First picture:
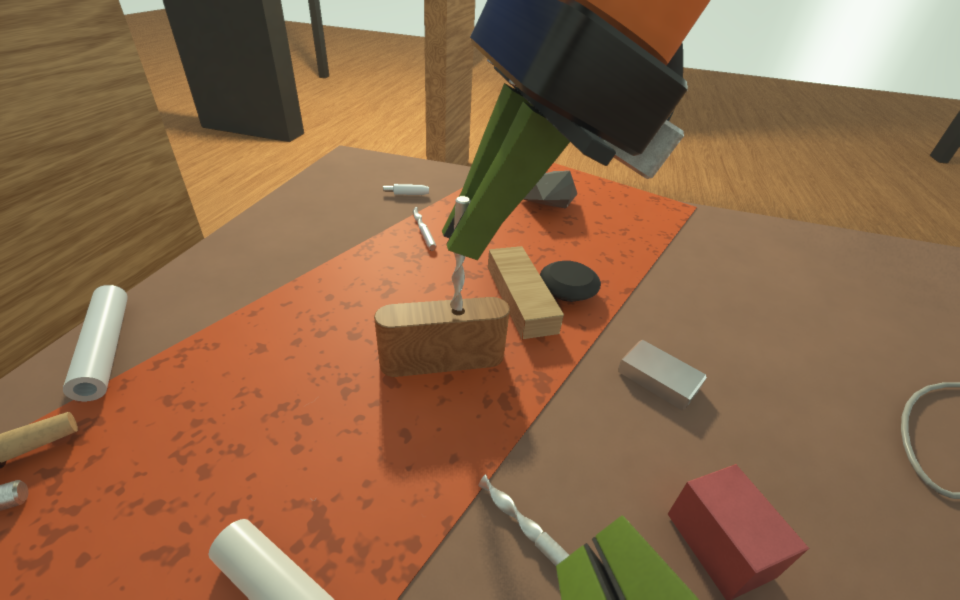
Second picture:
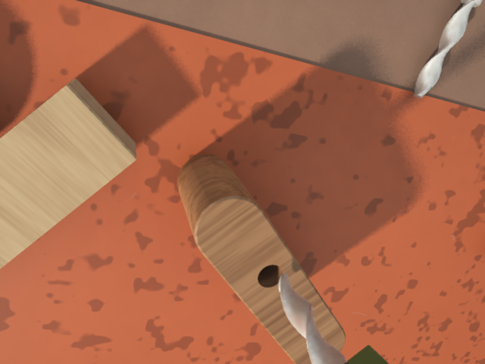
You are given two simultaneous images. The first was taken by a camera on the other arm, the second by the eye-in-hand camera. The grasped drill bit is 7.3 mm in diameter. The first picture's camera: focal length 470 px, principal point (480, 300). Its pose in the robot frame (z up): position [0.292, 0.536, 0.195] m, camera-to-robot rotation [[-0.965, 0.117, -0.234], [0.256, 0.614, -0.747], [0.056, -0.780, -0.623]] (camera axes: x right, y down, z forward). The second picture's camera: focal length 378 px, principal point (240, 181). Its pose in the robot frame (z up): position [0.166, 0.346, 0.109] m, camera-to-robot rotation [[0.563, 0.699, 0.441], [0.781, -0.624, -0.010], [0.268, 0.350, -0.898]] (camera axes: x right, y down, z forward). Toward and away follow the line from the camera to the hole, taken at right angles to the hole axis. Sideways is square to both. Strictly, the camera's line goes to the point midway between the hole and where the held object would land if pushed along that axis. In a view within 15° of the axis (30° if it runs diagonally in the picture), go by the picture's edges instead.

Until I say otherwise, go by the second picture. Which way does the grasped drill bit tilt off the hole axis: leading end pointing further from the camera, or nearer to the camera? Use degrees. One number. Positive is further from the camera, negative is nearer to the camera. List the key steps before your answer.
Leading end at (283, 283)
20 mm back along its center line: (311, 331)
If it were straight, that would be at (313, 331)
The difference has a component of 1.6 px nearer to the camera
At about 2.9 px/mm, that's 1.6 / 2.9 = 0.6 mm
Its rear end leans asin(0.6 / 20) = 2° that way, so its leading end points further from the camera
=> 2
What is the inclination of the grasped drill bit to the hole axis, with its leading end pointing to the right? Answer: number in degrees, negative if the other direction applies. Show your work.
Leading end at (283, 283)
20 mm back along its center line: (311, 331)
If it were straight, that would be at (313, 331)
The difference has a component of 2.1 px to the left
At about 4.1 px/mm, that's 2.1 / 4.1 = 0.5 mm
Its rear end leans asin(0.5 / 20) = 1° that way, so its leading end points to the right
=> 1
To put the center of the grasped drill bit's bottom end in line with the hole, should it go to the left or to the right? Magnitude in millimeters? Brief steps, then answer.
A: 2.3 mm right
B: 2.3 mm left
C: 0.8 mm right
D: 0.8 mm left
Leading end at (283, 283), hole at (270, 276)
Gap along the axis ≈ 4.1 mm
Pushed straight in, it lands at (278, 275)
Its miss has a component of 7.6 px to the right
Scale that way ≈ 3.33 px/mm
Offset = 7.6 / 3.33 = 2.3 mm
=> B
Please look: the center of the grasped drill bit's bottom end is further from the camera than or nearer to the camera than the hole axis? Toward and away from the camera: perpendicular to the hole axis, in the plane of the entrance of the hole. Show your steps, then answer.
The second picture: leading end at (283, 283), hole at (270, 276)
The first picture: leading end at (456, 308), hole at (458, 311)
Let g be the gap along the axis, d the offset away from the second picture's camera, and s the offset to the right in the second picture
s ≈ 2.3 mm
In the second picture it looks 3.7 mm out along the axis: 0.65 g + 0.76 d - 0.01 s = 3.7
In the first picture it looks -1.2 mm across the axis (right is positive): -0.99 d + 0.1 s = -1.2
Solving: g = 4.0 mm, d = 1.4 mm
=> Further
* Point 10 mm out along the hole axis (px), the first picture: (458, 297)
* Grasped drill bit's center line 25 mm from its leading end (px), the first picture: (458, 271)
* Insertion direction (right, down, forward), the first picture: [-0.06, 0.78, 0.62]
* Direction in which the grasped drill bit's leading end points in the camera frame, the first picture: [-0.08, 0.80, 0.60]
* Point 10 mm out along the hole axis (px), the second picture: (282, 297)
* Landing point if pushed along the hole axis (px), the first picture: (456, 313)
